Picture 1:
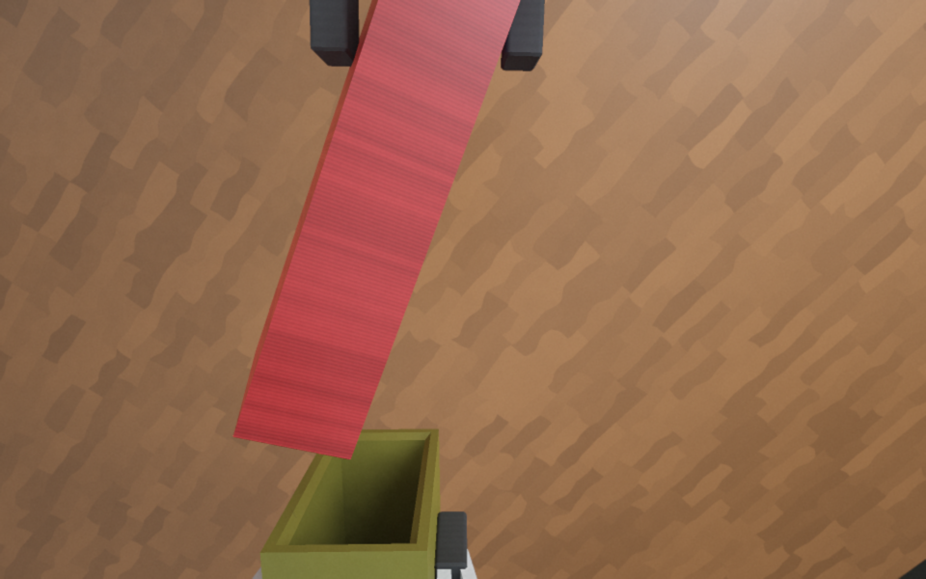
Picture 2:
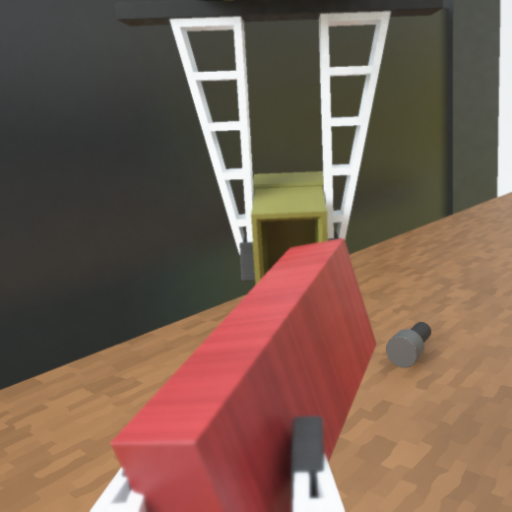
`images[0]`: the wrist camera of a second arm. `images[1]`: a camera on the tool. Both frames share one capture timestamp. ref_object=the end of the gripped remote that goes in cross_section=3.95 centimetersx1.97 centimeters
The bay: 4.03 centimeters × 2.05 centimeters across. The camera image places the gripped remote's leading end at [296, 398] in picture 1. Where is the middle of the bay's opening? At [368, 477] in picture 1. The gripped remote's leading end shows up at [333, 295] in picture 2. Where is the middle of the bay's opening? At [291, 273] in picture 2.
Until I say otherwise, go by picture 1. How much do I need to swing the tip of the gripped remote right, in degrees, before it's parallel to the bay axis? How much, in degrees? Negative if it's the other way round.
21
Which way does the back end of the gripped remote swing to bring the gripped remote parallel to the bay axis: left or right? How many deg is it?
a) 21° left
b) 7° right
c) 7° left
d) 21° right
a
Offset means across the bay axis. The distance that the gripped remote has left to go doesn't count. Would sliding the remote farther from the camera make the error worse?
Yes
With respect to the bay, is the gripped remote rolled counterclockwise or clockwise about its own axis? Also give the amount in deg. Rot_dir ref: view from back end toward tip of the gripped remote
16° counterclockwise
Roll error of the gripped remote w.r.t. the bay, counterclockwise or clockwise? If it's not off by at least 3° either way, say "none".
Counterclockwise
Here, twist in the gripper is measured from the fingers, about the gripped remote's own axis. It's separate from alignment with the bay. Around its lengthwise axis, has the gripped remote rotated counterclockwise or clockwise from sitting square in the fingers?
Counterclockwise
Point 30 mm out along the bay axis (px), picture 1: [362, 335]
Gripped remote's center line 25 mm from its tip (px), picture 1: [335, 284]
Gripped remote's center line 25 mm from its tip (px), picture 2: [309, 334]
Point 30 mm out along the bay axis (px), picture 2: [292, 313]
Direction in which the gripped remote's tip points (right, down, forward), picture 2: [0.33, -0.34, 0.88]
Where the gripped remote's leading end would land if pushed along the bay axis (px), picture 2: [330, 274]
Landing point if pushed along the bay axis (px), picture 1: [301, 475]
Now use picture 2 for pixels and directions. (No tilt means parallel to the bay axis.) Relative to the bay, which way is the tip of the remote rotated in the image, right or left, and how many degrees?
Right, 21 degrees
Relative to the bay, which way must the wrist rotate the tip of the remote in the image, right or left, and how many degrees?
Left, 21 degrees
